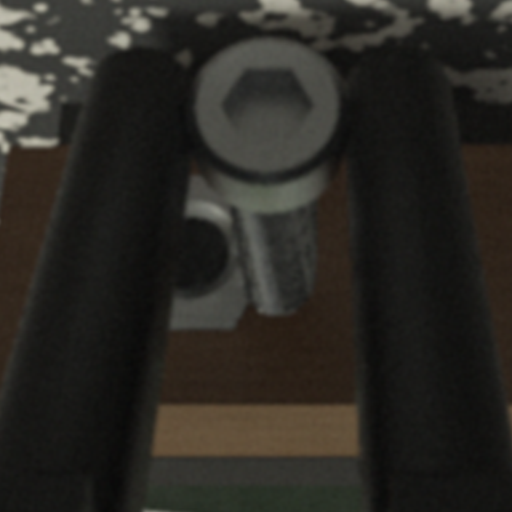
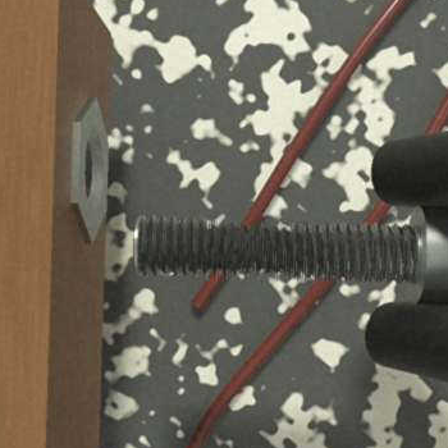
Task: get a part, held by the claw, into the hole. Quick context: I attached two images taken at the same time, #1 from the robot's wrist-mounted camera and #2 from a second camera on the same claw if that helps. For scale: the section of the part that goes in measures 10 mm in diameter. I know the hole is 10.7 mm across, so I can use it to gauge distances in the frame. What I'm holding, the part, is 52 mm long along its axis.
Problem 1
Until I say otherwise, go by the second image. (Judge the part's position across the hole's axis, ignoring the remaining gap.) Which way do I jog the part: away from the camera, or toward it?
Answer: away
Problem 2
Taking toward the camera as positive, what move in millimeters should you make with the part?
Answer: -7.6 mm
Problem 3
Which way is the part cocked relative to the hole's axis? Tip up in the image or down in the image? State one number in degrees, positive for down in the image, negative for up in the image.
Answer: 0
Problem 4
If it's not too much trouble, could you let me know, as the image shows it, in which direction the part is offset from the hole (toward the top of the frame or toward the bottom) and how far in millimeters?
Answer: Toward the bottom of the frame, 12.1 mm
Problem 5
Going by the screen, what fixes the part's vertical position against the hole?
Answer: Bring it higher
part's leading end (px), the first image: (278, 278)
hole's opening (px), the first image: (190, 249)
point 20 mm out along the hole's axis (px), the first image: (177, 195)
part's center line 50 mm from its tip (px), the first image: (267, 113)
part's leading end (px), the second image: (137, 245)
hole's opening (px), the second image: (94, 170)
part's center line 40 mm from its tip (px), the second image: (389, 253)
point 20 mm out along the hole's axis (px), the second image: (212, 173)
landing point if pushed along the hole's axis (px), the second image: (82, 243)
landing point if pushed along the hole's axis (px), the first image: (279, 299)
